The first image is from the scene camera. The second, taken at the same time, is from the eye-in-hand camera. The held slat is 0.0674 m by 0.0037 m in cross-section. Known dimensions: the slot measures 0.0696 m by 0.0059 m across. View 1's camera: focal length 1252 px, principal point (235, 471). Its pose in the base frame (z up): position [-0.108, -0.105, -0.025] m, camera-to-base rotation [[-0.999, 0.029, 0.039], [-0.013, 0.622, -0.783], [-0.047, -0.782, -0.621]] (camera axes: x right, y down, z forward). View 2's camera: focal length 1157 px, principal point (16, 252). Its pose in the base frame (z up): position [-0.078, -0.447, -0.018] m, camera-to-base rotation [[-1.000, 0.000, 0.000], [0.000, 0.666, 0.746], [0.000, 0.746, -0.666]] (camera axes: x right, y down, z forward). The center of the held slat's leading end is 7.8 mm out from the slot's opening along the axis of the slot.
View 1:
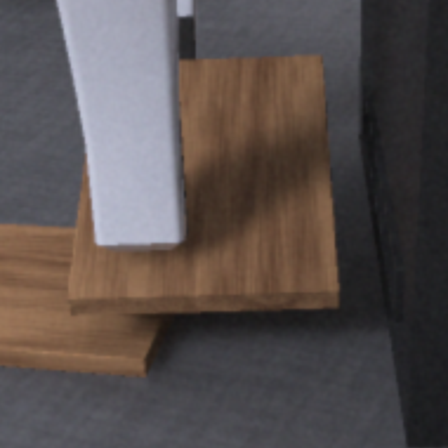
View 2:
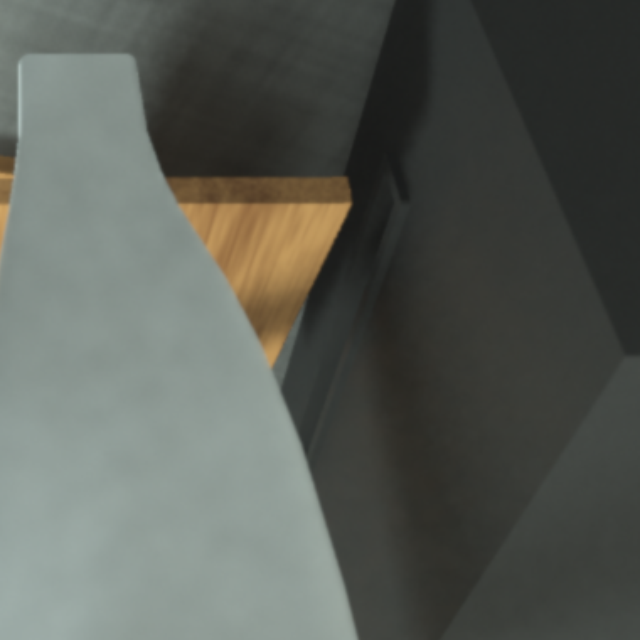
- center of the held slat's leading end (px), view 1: (330, 170)
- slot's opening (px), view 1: (377, 189)
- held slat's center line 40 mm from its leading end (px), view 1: (109, 177)
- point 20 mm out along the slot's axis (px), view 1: (263, 193)
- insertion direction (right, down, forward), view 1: [1.00, -0.03, -0.04]
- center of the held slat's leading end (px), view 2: (292, 314)
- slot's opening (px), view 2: (334, 349)
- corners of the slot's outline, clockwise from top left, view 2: (384, 170), (394, 202), (295, 486), (290, 456)
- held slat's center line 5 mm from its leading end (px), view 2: (257, 314)
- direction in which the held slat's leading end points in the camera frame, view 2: [1.00, 0.00, 0.00]
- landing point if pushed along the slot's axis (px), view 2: (345, 314)
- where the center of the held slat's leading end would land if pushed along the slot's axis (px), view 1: (373, 168)
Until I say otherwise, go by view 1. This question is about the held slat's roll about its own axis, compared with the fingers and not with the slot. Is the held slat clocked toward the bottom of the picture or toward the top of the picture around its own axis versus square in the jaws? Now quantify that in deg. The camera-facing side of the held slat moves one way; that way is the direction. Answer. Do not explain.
down, 21°
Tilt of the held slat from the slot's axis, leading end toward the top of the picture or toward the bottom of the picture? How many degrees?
0°
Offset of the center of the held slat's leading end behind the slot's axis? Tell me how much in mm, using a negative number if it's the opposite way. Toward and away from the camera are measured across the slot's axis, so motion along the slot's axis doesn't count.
8
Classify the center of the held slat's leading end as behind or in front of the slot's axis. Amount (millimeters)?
behind, 8 mm
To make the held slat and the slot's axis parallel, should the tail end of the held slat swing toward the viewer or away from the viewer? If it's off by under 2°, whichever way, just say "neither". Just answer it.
neither
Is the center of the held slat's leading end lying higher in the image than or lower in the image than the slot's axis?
higher
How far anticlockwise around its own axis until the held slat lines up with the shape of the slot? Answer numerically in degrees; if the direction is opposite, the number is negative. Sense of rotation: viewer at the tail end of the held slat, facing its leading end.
13
